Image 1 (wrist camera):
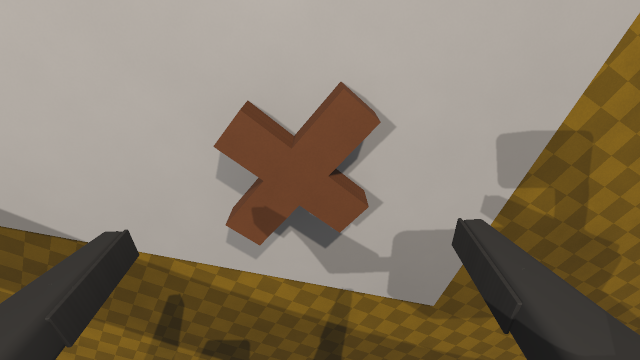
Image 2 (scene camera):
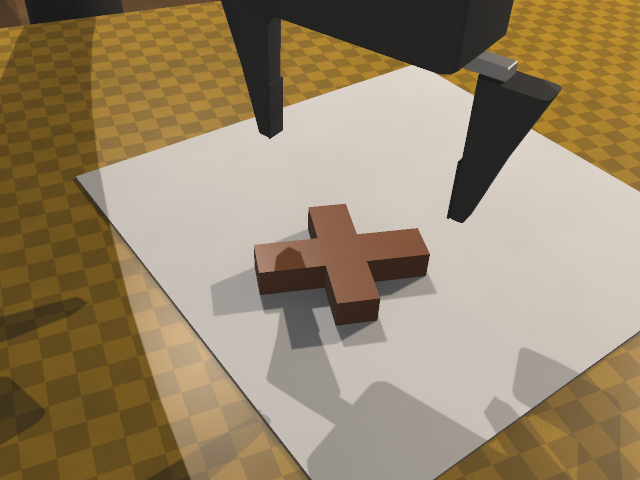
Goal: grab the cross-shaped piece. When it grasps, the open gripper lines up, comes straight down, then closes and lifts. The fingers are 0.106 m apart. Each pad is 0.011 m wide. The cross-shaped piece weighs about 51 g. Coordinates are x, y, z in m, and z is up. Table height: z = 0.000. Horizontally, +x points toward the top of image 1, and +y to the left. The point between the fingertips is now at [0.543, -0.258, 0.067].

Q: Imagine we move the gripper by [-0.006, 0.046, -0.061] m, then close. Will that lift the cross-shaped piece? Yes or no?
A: No
